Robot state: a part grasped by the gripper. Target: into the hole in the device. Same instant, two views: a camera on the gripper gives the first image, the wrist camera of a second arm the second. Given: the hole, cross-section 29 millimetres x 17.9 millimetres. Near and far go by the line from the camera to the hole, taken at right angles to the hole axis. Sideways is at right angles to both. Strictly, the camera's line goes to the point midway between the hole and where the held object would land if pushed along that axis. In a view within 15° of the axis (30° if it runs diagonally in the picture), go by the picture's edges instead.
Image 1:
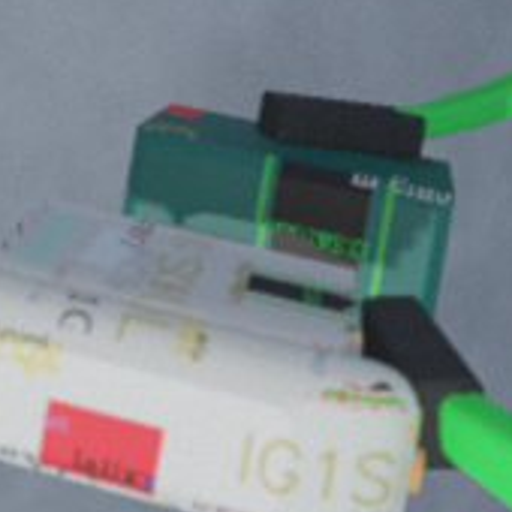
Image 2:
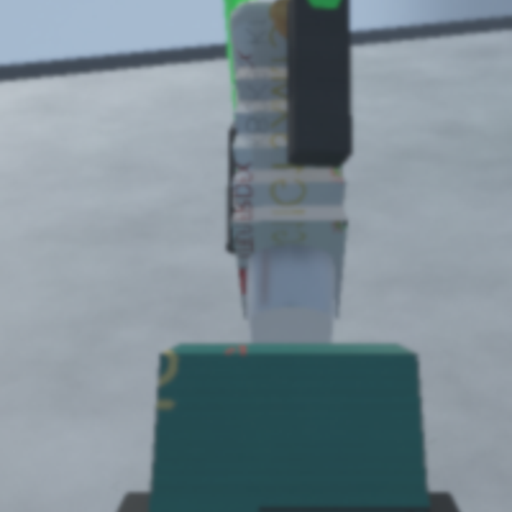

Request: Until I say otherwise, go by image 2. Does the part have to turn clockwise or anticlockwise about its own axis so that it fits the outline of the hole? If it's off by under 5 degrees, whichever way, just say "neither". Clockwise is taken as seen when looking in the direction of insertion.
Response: neither
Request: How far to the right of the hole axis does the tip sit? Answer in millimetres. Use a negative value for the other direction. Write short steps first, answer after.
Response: Tip at (291, 333), hole at (272, 406)
Gap along the axis ≈ 14.5 mm
Pushed straight in, it lands at (291, 418)
Its miss has a component of 19.8 px to the right
Scale that way ≈ 6.37 px/mm
Offset = 19.8 / 6.37 = 3.1 mm
=> 3.1
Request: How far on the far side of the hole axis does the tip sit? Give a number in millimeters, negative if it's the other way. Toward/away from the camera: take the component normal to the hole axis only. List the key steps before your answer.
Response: Image 2: tip at (291, 333), hole at (272, 406)
Image 1: tip at (195, 276), hole at (244, 280)
Let g be the gap along the axis, d the offset away from image 2's camera, and s the offset to the right in image 2
s ≈ 3.1 mm
In image 2 it looks 11.9 mm out along the axis: 0.95 g - 0.31 d = 11.9
In image 1 it looks -6.5 mm across the axis (right is positive): -0.96 d - 0.28 s = -6.5
Solving: g = 14.4 mm, d = 5.9 mm
=> 5.9
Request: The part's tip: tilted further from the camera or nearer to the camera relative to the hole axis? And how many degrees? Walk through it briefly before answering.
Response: Tip at (291, 333)
30 mm back along its center line: (289, 174)
If it were straight, that would be at (290, 178)
The difference has a component of 3.6 px nearer to the camera
At about 2.8 px/mm, that's 3.6 / 2.8 = 1.3 mm
Its back end leans asin(1.3 / 30) = 2° that way, so its tip points further from the camera
=> further, 2 degrees
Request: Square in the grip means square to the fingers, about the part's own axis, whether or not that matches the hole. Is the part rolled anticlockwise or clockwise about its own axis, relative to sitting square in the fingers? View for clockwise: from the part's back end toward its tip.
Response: clockwise
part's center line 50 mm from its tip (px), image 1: (132, 412)
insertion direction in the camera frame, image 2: [0.00, 0.85, -0.53]
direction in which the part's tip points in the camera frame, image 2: [0.01, 0.87, -0.50]
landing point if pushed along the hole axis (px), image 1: (211, 251)
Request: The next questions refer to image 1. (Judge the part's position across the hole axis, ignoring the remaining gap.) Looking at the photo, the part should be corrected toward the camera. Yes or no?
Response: No
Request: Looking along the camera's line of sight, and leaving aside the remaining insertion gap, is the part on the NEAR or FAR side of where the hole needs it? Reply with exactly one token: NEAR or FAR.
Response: NEAR
